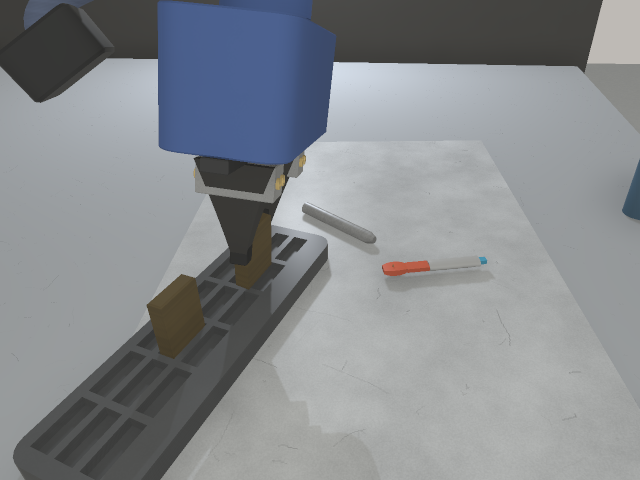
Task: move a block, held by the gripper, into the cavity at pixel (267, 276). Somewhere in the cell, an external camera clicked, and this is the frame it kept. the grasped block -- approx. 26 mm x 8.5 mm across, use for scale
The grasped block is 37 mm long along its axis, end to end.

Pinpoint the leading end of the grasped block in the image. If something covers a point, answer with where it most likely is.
[254, 275]
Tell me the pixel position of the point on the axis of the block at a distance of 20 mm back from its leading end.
[253, 248]
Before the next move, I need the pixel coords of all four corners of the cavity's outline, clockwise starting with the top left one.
[271, 261], [285, 265], [263, 291], [248, 287]
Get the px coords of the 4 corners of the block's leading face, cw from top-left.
[260, 261], [269, 265], [248, 289], [238, 285]
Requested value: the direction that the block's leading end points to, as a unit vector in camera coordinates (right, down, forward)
[-0.05, 0.79, 0.61]
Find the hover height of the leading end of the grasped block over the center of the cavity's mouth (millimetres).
4 mm
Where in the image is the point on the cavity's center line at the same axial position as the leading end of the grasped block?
[266, 270]
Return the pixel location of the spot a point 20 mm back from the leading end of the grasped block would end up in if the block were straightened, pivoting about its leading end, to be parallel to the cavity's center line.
[250, 247]
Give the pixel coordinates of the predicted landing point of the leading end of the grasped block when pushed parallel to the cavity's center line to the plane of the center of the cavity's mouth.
[255, 280]
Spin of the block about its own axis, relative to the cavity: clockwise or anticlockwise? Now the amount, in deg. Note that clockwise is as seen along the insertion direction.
clockwise, 0.7°
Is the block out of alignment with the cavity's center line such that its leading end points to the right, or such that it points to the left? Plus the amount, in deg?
left, 3.7°
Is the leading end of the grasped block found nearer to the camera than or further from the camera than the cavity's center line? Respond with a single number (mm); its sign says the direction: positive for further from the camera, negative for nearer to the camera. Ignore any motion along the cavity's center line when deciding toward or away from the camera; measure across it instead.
-3
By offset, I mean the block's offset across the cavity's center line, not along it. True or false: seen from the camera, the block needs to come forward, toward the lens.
False
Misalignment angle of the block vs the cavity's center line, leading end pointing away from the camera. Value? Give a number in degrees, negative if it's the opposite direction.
+5.6
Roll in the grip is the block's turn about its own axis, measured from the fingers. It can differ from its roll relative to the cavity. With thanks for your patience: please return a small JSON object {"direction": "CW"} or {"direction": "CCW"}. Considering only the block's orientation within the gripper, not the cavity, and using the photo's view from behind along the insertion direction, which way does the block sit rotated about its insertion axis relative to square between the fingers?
{"direction": "CW"}
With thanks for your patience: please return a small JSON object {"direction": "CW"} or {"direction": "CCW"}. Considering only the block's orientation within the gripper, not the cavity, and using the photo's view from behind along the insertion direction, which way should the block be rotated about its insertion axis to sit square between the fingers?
{"direction": "CCW"}
